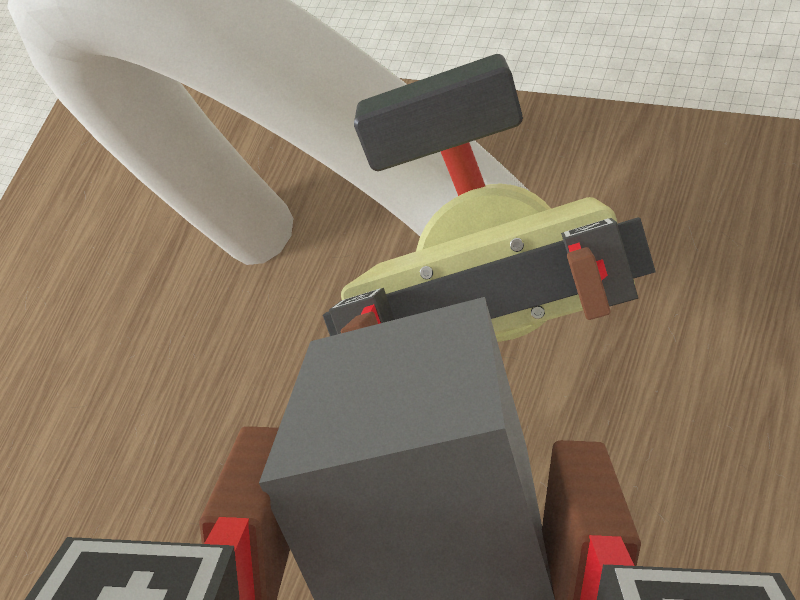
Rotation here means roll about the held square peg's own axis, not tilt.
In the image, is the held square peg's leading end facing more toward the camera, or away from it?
away

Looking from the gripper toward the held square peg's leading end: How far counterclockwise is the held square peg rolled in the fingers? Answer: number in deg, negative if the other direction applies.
18

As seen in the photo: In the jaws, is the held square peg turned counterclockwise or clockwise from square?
counterclockwise

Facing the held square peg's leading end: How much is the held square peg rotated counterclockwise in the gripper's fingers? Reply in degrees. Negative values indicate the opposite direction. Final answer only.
-18

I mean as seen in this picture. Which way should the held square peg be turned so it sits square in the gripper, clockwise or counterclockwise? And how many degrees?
18° clockwise
